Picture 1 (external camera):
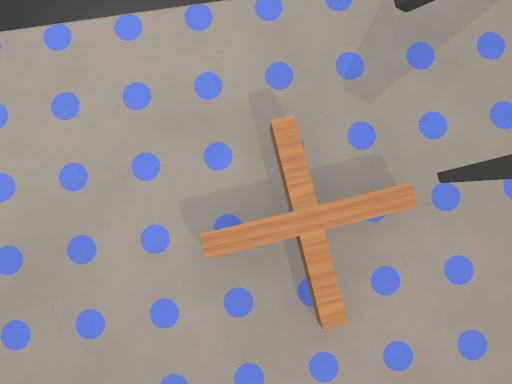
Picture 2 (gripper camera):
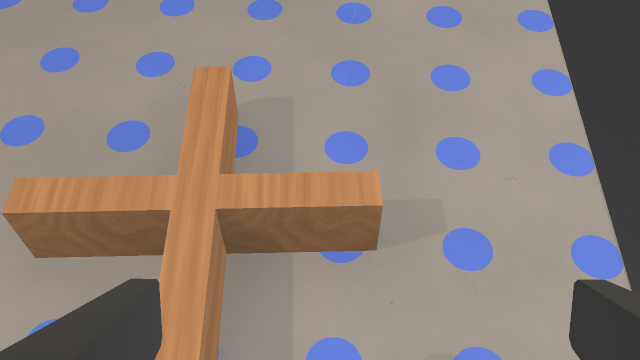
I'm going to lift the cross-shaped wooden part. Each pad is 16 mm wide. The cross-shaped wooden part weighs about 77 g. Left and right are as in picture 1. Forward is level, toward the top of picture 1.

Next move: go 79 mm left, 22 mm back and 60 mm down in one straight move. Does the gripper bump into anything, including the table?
Yes.
